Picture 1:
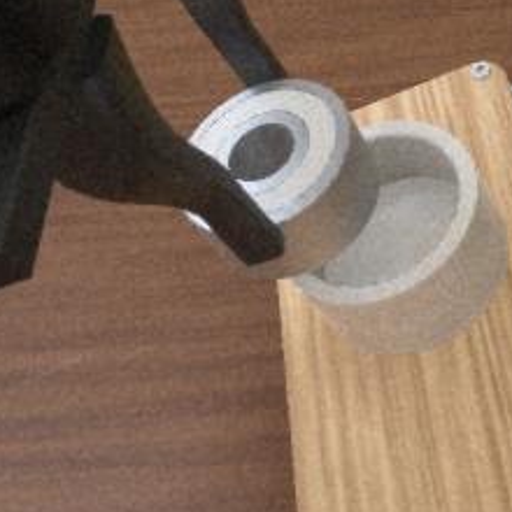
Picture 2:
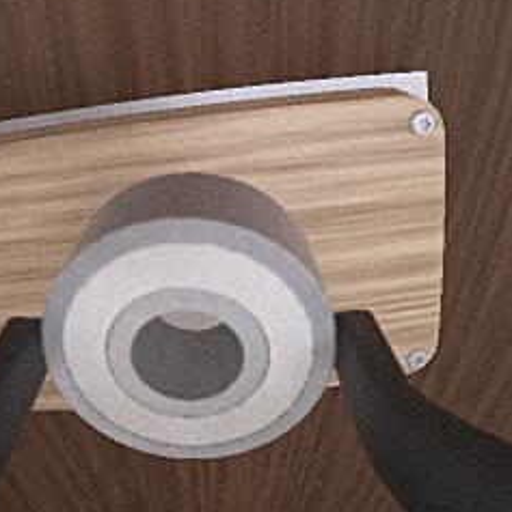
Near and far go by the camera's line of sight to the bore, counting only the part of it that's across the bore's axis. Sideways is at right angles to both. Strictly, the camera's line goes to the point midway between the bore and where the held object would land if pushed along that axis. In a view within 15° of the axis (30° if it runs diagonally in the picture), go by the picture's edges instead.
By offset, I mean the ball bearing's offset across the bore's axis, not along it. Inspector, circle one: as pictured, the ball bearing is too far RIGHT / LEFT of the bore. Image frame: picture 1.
Left
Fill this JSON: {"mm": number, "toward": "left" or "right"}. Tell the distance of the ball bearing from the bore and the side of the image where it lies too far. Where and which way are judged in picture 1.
{"mm": 11.9, "toward": "left"}
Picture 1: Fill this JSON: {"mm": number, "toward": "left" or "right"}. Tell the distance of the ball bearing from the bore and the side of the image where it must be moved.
{"mm": 11.9, "toward": "right"}
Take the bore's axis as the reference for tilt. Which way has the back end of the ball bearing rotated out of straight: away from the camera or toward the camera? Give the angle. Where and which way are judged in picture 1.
Toward the camera, 2°
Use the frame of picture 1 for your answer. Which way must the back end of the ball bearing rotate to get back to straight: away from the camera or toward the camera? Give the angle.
Away from the camera, 2°
